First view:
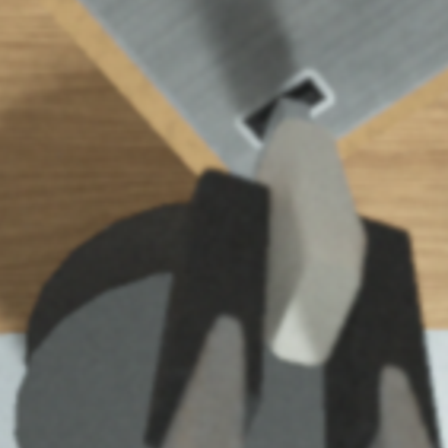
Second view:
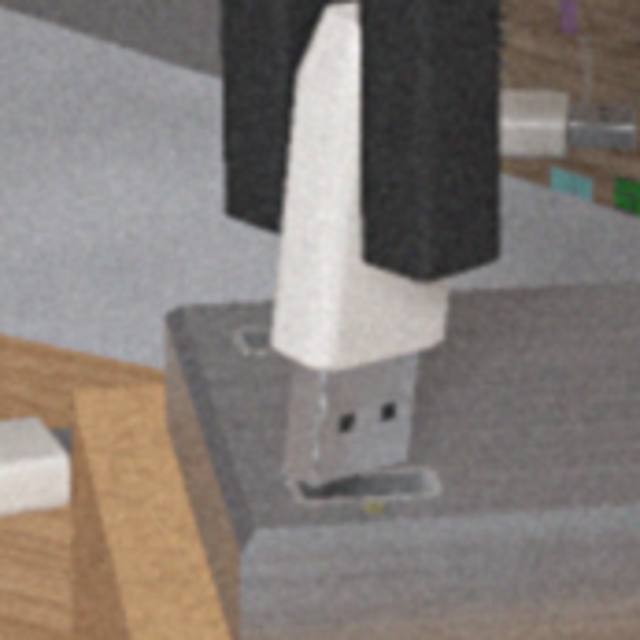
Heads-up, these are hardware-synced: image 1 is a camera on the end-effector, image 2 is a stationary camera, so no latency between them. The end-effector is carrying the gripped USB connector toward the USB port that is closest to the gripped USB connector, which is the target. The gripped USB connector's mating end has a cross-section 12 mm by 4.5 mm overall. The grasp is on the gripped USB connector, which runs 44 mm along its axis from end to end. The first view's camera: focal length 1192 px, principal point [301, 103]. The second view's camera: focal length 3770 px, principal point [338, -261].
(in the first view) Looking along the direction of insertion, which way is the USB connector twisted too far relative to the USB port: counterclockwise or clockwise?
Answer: counterclockwise
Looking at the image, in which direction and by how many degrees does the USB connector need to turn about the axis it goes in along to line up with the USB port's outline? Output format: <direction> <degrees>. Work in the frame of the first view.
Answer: clockwise 33.4
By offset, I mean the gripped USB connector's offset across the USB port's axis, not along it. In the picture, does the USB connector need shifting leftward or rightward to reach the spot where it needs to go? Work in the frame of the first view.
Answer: It needs shifting rightward.
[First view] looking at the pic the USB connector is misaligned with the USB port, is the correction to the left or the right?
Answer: to the right
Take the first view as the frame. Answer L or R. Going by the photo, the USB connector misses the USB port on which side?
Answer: L
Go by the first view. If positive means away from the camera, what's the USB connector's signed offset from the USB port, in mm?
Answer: +3 mm
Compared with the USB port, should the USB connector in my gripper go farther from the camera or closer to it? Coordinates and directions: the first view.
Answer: It should go closer to the camera.
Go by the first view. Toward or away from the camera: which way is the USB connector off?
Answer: Away from the camera
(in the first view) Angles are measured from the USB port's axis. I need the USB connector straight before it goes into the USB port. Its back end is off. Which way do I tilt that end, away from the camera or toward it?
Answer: Away from the camera.
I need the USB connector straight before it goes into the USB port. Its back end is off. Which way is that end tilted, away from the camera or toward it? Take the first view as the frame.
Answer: Toward the camera.
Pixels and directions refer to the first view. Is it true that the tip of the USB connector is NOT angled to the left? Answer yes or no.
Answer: no
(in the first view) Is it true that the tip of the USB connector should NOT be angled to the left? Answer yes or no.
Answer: yes
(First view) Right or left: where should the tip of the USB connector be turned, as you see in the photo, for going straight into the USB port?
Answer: right
